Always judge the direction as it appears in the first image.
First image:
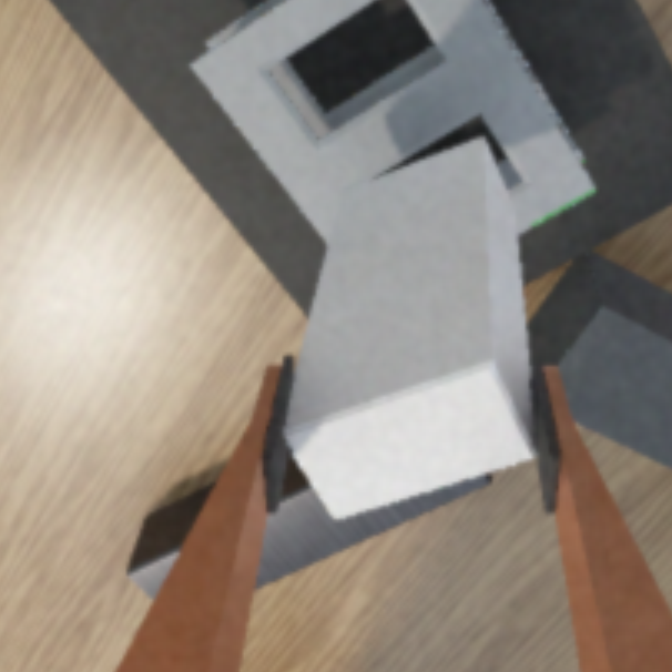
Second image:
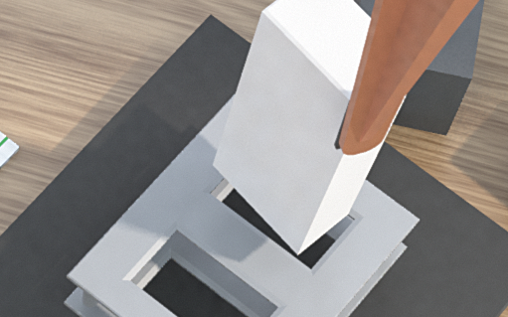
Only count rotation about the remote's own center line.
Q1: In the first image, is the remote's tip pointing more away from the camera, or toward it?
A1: Away
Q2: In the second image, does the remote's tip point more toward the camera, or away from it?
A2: Away
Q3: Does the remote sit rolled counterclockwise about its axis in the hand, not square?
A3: Yes
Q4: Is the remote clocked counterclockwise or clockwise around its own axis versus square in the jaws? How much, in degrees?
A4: Counterclockwise, 24°
